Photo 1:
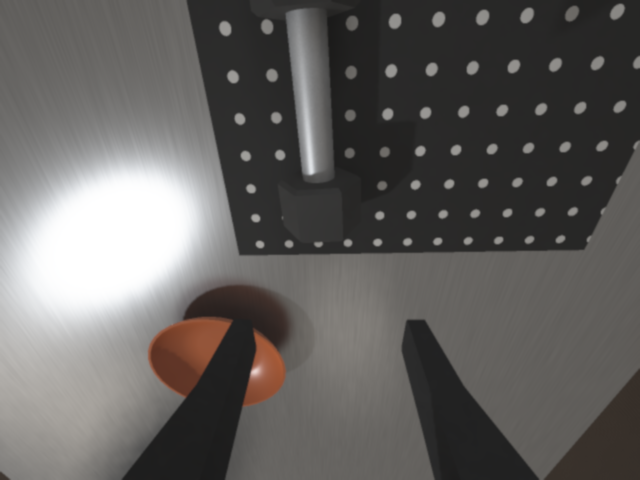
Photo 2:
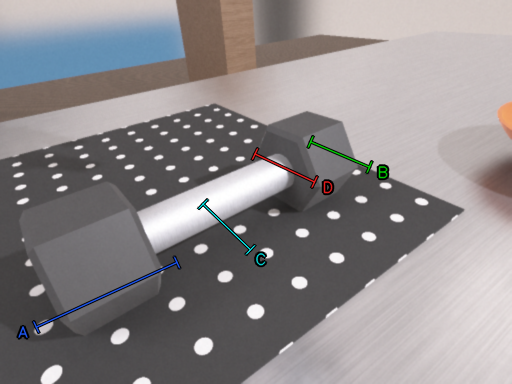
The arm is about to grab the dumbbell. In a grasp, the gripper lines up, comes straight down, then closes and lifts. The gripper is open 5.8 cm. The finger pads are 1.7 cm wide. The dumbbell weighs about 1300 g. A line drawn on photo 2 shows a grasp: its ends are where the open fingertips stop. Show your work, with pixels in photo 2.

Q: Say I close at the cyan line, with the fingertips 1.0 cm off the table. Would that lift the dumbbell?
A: Open fingertips: (203, 204) and (250, 249)
Way in: clear.
The fingers overlap it by 3.0 cm from their tips.
Width at the pads: 2.4 cm
Once gripped, the pads press on it head-on.
Weight: about 1300 g
Center of mass: (219, 199), 0.1 cm horizontally from the middle of where it's gripped
The pads can hold that.
Answer: Yes.
